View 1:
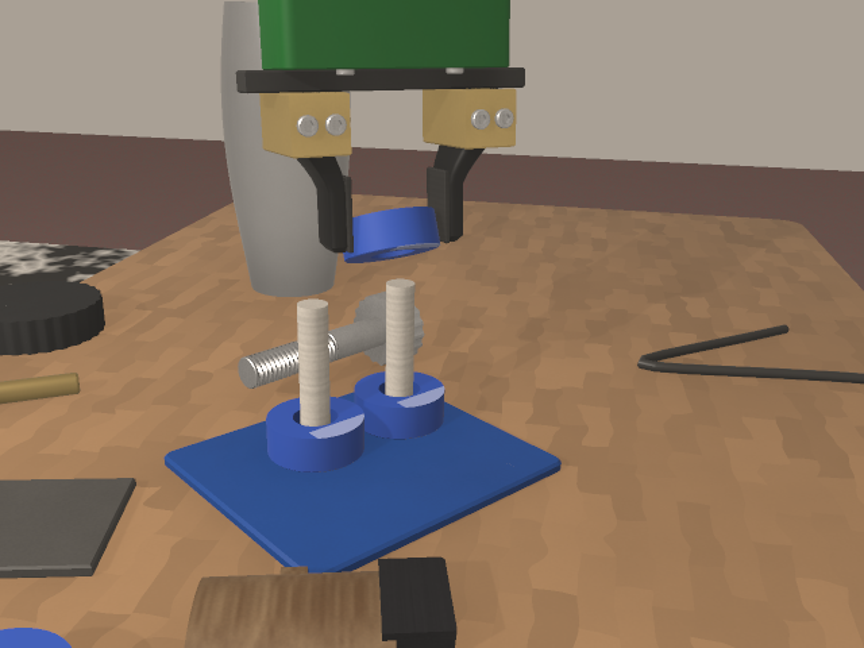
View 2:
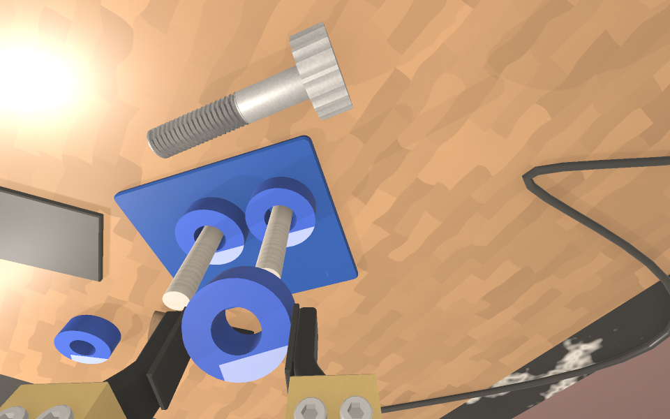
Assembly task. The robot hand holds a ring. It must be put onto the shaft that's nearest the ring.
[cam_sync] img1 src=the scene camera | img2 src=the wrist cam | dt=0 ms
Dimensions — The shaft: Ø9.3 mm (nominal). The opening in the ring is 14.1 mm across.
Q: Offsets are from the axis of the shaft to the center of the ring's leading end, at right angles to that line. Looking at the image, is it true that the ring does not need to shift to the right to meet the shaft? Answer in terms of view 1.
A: No

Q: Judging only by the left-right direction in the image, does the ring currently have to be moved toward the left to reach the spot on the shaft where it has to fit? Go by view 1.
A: No

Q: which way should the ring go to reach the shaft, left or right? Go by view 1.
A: right

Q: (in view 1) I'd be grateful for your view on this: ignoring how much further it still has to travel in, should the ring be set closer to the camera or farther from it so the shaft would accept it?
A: farther

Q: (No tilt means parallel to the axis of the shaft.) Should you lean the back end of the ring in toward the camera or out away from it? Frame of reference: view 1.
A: toward

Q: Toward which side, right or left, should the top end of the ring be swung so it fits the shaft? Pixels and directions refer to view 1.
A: right
